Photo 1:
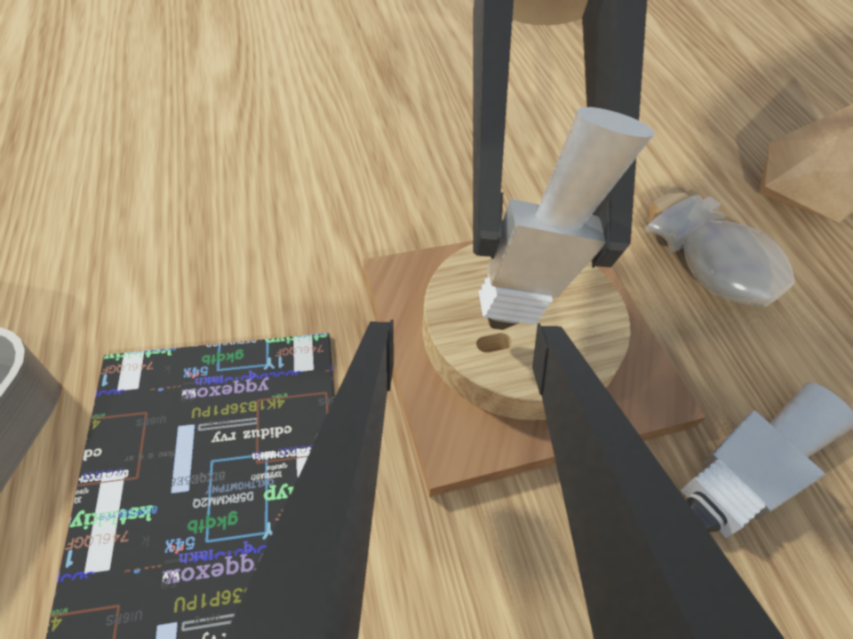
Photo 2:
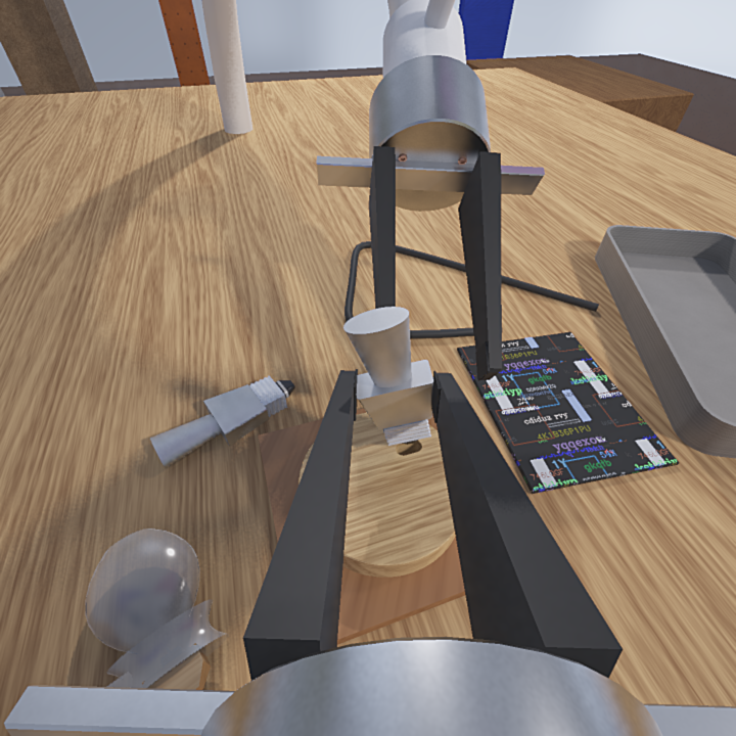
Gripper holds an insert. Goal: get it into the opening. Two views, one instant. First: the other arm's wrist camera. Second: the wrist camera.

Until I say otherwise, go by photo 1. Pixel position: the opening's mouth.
(494, 342)
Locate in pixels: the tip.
(497, 326)
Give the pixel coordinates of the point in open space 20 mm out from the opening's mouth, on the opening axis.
(502, 310)
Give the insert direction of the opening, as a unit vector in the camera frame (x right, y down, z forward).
[-0.05, 0.60, 0.80]
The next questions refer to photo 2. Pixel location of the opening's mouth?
(408, 447)
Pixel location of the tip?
(410, 440)
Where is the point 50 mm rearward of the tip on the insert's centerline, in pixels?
(393, 380)
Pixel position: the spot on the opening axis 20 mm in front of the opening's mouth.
(412, 423)
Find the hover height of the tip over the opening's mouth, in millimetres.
8 mm
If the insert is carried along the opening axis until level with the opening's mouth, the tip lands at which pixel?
(409, 450)
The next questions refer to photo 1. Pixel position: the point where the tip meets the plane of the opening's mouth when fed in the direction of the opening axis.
(493, 339)
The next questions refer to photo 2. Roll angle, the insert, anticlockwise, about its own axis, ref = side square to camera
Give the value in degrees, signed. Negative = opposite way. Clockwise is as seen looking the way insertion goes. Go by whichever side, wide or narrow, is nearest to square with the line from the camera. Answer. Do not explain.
-4
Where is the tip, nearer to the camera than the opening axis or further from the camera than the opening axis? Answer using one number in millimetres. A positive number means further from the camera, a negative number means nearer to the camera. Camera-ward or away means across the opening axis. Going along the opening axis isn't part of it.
-2
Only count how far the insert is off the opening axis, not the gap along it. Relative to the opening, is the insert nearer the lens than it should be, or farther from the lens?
Nearer
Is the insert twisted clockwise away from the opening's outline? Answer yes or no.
Yes
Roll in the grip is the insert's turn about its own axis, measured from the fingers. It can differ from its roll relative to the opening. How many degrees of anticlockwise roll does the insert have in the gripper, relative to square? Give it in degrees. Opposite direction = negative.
+8
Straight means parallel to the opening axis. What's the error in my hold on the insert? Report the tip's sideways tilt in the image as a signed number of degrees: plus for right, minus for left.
12°
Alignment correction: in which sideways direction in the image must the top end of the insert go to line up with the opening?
Right
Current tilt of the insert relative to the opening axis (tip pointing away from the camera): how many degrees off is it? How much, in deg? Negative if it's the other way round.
+8
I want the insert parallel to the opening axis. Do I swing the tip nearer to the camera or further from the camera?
Nearer
